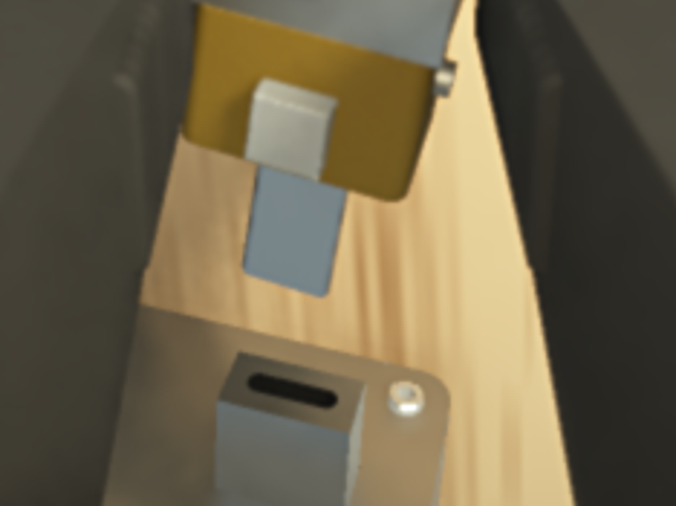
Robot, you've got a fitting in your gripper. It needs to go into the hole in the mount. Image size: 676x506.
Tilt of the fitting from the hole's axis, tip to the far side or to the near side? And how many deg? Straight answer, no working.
1° to the far side
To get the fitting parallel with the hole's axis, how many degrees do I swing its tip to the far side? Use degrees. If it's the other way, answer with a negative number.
-1
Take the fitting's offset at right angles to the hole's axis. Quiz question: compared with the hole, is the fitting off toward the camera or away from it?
Toward it
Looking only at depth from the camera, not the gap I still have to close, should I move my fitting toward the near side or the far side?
Toward the far side.
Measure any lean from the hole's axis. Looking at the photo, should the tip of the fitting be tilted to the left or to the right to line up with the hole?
To the right.
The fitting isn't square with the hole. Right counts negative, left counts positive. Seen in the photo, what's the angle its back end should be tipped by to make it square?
6°
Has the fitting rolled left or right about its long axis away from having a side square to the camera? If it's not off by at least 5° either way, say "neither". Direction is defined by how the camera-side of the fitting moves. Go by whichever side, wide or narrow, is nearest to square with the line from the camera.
left
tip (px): (285, 280)
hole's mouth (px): (292, 390)
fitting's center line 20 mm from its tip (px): (313, 115)
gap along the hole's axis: 18.3 mm
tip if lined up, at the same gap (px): (299, 256)
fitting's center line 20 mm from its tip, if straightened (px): (293, 111)
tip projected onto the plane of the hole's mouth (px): (279, 417)
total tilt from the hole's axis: 6°
